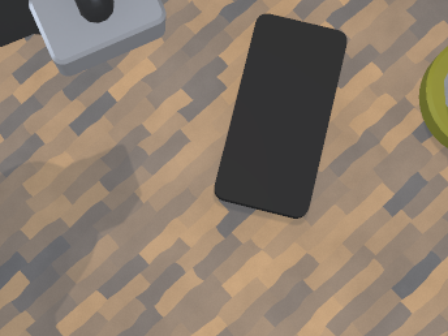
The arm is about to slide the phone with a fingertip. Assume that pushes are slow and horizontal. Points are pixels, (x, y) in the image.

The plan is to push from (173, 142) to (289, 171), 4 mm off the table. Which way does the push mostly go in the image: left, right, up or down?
right

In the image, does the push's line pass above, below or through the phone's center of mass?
Below it

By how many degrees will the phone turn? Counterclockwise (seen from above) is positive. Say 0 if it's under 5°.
34
